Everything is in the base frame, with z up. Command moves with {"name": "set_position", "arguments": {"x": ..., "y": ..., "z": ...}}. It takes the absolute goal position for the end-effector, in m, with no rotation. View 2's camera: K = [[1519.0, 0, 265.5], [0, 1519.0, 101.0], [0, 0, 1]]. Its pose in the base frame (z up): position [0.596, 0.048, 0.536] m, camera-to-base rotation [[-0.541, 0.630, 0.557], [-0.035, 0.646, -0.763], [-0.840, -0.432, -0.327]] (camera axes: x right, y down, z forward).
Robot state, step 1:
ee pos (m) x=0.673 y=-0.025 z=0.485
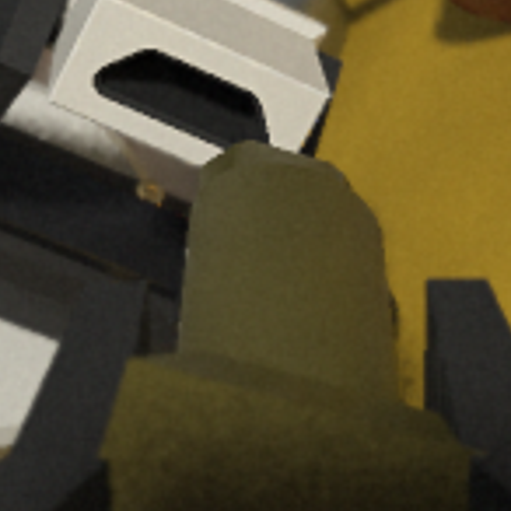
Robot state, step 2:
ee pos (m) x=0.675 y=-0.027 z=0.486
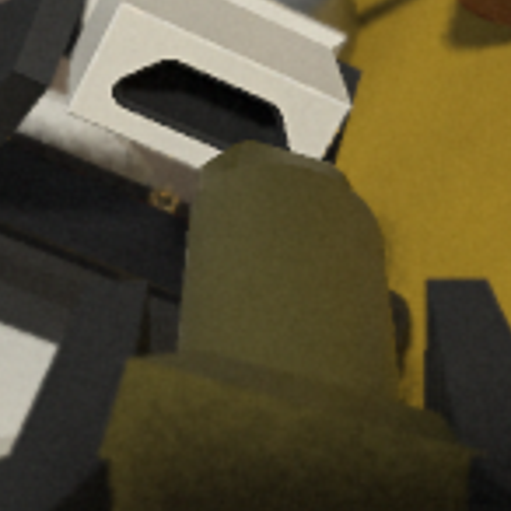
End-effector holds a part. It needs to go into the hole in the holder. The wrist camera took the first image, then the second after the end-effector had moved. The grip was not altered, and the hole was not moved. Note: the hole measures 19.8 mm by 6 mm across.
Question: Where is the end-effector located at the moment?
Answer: x=0.675 y=-0.027 z=0.486
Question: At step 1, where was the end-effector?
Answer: x=0.673 y=-0.025 z=0.485
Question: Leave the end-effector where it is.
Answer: {"name": "set_position", "arguments": {"x": 0.675, "y": -0.027, "z": 0.486}}
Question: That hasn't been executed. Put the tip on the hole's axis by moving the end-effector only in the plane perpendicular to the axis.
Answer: {"name": "set_position", "arguments": {"x": 0.675, "y": -0.028, "z": 0.495}}
